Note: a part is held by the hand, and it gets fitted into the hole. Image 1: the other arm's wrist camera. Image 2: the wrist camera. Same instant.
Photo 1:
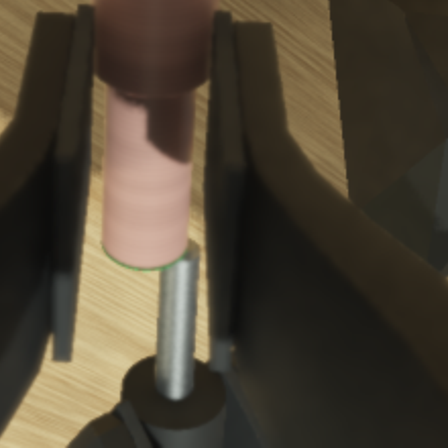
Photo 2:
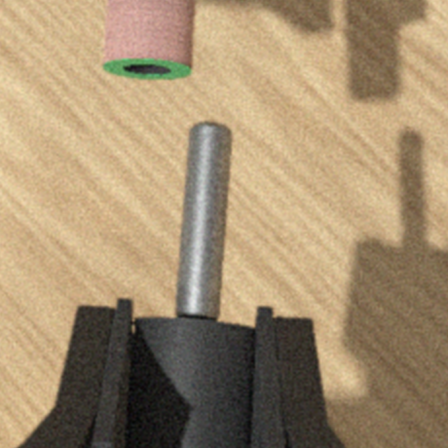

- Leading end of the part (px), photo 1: (180, 243)
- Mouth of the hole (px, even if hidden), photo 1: (144, 241)
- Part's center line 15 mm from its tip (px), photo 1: (174, 366)
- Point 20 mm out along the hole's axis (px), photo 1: (137, 402)
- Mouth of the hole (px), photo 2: (147, 69)
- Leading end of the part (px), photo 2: (211, 124)
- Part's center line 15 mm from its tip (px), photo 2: (198, 289)
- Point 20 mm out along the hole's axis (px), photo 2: (134, 291)
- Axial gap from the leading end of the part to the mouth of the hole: 0.0044 m
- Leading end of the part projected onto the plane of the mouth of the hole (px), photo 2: (213, 77)
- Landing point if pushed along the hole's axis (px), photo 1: (182, 207)
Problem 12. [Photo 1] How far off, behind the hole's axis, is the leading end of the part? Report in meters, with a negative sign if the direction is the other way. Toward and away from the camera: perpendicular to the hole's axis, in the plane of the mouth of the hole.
0.0053
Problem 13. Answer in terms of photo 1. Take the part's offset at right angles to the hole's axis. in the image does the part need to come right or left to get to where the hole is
left
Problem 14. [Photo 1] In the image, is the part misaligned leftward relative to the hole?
No
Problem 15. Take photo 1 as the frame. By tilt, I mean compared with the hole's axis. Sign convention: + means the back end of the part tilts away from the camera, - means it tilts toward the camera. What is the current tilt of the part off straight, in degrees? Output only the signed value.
-3
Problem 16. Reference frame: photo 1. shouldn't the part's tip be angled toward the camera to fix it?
yes
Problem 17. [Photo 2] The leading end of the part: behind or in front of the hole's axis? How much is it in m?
0.0019 m behind
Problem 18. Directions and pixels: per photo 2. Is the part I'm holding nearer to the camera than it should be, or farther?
It's farther than it should be.
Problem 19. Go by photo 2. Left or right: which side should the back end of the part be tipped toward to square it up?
Right
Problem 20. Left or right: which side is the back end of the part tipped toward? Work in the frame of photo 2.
Left
